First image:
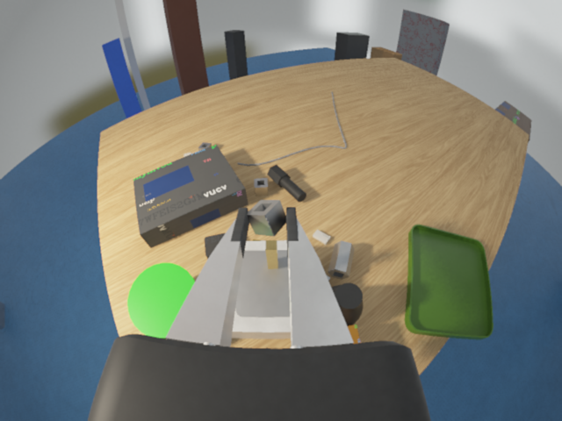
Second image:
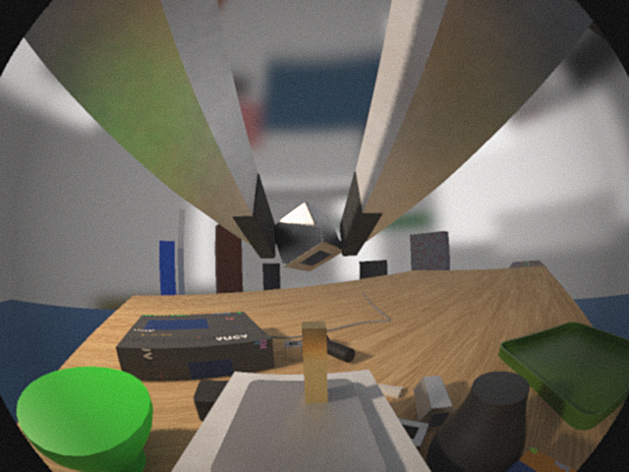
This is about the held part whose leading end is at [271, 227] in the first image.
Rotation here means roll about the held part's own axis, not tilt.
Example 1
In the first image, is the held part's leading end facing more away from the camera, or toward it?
away

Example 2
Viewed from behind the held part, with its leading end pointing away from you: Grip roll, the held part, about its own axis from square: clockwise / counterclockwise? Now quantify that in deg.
34° clockwise

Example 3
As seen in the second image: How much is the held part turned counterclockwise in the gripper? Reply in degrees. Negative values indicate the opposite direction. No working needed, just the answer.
34
